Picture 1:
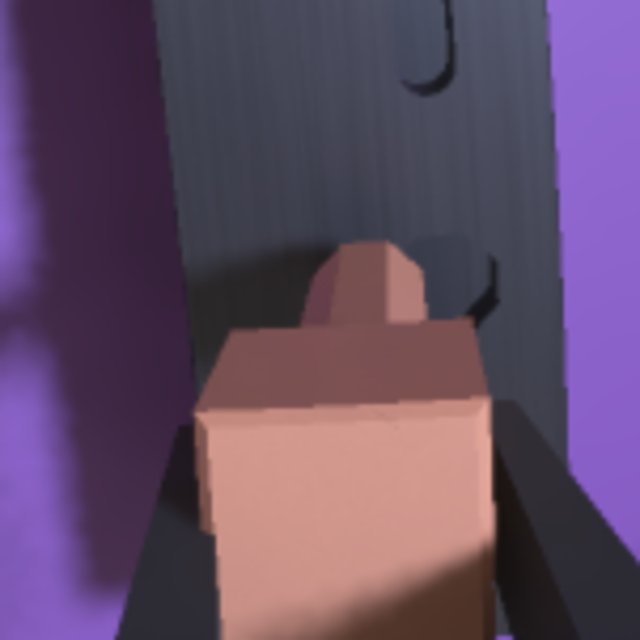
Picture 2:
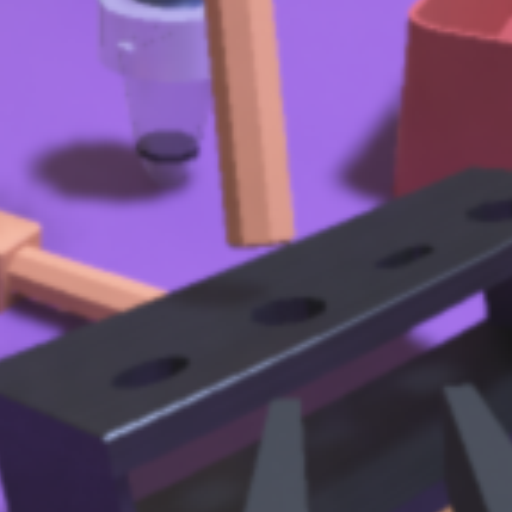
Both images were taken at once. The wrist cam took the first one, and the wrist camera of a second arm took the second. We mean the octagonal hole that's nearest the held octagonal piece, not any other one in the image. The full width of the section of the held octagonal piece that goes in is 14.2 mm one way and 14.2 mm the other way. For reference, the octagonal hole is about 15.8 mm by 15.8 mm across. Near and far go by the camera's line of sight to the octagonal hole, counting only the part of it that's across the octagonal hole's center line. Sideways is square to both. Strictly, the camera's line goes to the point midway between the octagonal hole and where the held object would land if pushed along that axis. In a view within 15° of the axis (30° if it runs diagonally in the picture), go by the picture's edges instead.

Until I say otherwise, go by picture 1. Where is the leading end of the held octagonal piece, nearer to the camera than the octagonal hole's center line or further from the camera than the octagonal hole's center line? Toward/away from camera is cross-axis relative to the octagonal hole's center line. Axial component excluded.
Nearer

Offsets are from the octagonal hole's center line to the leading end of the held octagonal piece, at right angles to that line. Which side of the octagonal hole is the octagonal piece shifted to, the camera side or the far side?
The camera side, 7.3 mm.

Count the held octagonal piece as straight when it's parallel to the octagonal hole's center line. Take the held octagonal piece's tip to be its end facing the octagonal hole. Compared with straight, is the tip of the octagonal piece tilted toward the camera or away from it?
The tip is tilted 10° away from the camera.

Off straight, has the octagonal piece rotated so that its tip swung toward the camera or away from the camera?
Away from the camera

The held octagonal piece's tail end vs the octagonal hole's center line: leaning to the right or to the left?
Left

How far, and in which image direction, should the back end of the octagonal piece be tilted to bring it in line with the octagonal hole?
3° to the right
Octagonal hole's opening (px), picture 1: (442, 288)
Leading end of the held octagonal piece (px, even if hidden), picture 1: (368, 293)
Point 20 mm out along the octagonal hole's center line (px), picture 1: (463, 340)
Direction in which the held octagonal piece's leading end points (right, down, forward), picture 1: [0.14, -0.01, 0.99]
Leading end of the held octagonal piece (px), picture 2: (261, 244)
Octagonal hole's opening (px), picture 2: (288, 310)
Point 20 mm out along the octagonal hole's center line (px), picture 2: (273, 218)
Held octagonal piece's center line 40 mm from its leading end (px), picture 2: (243, 57)
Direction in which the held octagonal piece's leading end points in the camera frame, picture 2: [0.09, 0.99, -0.04]
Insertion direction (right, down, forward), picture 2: [0.16, 0.98, 0.14]
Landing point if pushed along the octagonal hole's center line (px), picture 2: (269, 295)
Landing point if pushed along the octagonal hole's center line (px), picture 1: (360, 265)

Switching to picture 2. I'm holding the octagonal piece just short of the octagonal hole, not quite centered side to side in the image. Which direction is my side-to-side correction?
Rightward.

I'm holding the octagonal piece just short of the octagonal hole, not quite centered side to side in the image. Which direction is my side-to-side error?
Leftward.
